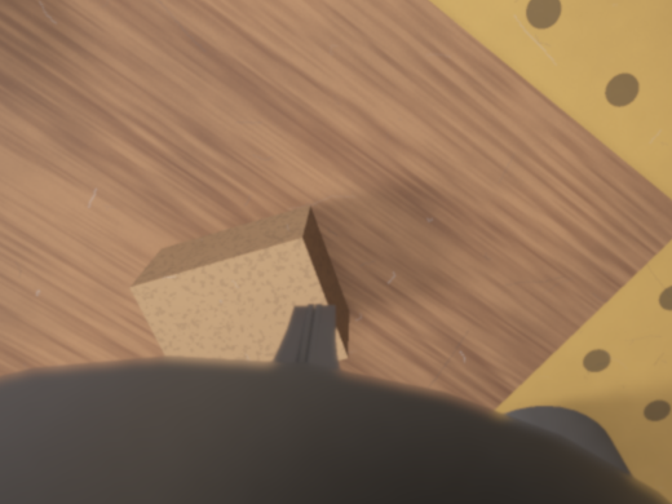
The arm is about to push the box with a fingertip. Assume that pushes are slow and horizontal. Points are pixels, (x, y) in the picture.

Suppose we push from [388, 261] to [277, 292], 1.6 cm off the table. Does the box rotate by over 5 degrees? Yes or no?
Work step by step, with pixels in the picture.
In the picture, it goes mostly left.
The center of mass is at [250, 300].
The push's line passes through the center of mass.
Pushing left, through the center of mass, slides it with almost no turn.
Answer: No
